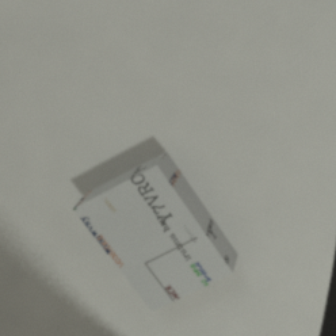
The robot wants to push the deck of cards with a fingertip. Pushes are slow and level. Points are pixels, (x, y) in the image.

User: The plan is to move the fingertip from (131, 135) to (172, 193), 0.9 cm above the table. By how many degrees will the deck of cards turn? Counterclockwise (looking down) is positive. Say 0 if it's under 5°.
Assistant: -19
